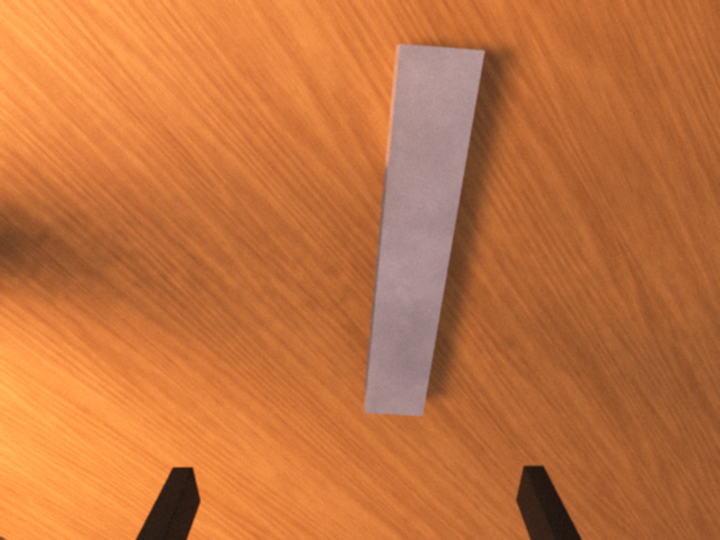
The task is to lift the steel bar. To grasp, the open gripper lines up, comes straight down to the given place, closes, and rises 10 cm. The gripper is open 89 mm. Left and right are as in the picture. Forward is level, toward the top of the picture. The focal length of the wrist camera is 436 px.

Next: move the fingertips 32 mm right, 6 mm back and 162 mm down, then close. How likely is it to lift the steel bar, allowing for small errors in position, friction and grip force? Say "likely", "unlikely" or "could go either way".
could go either way
